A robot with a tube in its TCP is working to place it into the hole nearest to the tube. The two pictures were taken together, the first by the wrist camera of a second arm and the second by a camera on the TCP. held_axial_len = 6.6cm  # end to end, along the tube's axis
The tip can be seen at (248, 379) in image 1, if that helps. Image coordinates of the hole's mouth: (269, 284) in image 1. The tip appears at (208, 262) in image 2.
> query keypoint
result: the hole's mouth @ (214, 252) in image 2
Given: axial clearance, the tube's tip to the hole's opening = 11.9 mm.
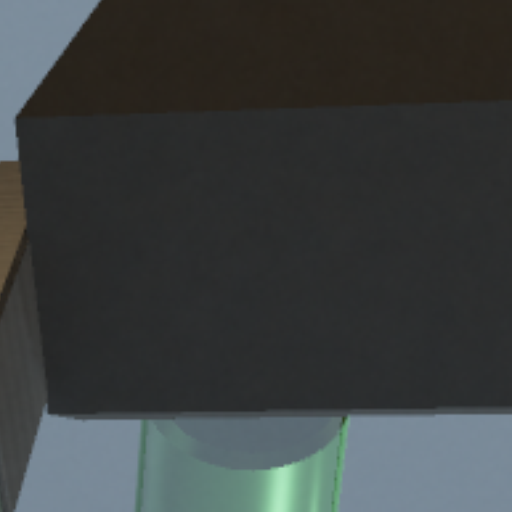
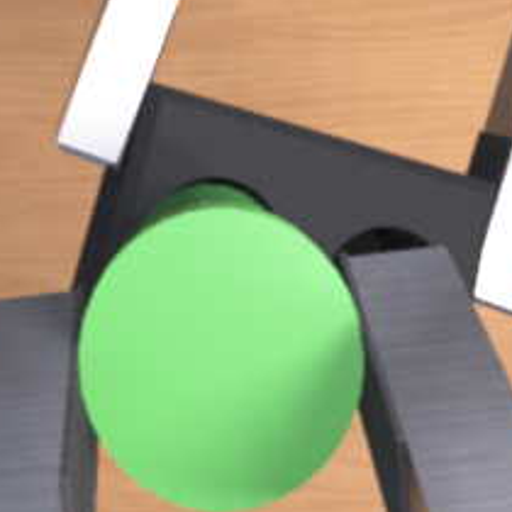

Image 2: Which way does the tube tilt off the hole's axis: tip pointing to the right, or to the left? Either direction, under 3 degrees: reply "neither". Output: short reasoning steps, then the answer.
Tip at (208, 262)
50 mm back along its center line: (217, 324)
If it were straight, that would be at (303, 302)
The difference has a component of 84.3 px to the left
At about 8.72 px/mm, that's 84.3 / 8.72 = 9.7 mm
Its back end leans asin(9.7 / 50) = 11° that way, so its tip points to the right
=> Right
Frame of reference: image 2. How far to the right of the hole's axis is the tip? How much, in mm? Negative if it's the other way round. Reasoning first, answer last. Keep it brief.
Tip at (208, 262), hole at (214, 252)
Gap along the axis ≈ 11.9 mm
Pushed straight in, it lands at (192, 255)
Its miss has a component of 21.9 px to the left
Scale that way ≈ 6.03 px/mm
Offset = 21.9 / 6.03 = 3.6 mm
=> -3.6
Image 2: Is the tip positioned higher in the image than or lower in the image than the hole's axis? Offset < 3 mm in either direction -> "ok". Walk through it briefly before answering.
Tip at (208, 262), hole at (214, 252)
Gap along the axis ≈ 11.9 mm
Pushed straight in, it lands at (192, 255)
Its miss has a component of 2.2 px toward the bottom of the picture
Scale that way ≈ 6.49 px/mm
Offset = 2.2 / 6.49 = 0.3 mm
=> ok
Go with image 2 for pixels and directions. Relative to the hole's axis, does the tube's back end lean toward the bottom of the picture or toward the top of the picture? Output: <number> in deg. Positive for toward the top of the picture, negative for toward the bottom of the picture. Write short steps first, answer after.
Tip at (208, 262)
50 mm back along its center line: (217, 324)
If it were straight, that would be at (303, 302)
The difference has a component of 20.7 px toward the bottom of the picture
At about 9.59 px/mm, that's 20.7 / 9.59 = 2.2 mm
Its back end leans asin(2.2 / 50) = 3° that way, so its tip points toward the top of the picture
=> -3
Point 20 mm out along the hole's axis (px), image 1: (283, 453)
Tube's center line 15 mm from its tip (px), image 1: (238, 490)
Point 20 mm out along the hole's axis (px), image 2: (244, 264)
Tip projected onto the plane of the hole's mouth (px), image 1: (239, 278)
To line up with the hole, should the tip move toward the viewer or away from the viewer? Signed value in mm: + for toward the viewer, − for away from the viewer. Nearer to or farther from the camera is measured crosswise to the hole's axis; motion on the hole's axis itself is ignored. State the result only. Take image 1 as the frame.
1.9
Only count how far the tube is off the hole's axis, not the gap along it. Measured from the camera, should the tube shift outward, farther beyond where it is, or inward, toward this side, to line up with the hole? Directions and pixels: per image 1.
Inward
